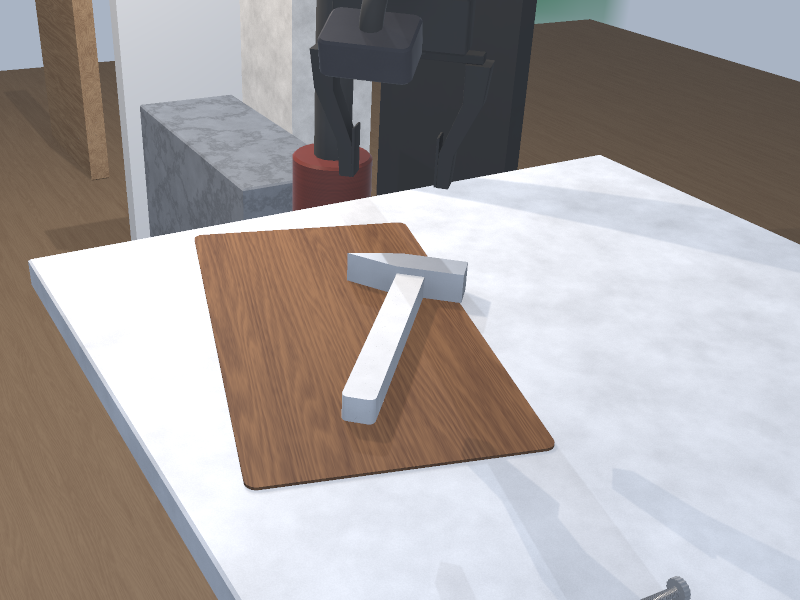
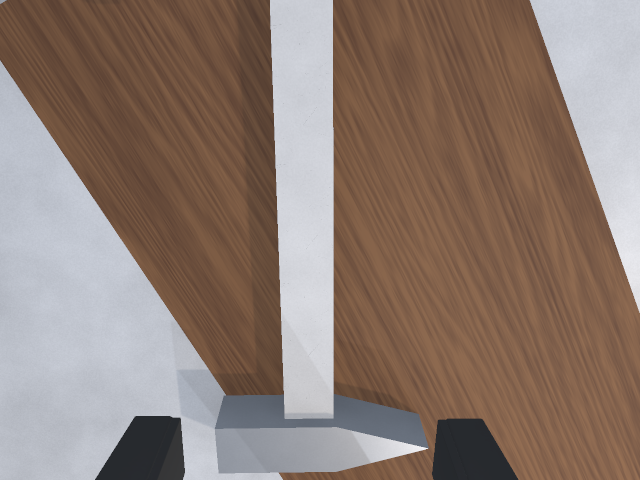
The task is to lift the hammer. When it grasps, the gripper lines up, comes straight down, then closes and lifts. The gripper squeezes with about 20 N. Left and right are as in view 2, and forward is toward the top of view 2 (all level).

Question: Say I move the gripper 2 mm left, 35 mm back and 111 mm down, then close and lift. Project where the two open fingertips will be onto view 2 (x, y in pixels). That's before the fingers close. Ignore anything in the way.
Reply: [243, 338] and [371, 339]

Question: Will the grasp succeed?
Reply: No

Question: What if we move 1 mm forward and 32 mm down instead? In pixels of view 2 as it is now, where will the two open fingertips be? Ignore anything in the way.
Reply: [209, 365] and [410, 367]

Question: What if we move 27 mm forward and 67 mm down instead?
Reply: [224, 241] and [396, 244]

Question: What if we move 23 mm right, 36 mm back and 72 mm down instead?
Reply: [295, 390] and [446, 391]

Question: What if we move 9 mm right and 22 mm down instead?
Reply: [235, 388] and [449, 390]

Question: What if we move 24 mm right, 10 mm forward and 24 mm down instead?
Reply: [290, 353] and [505, 355]
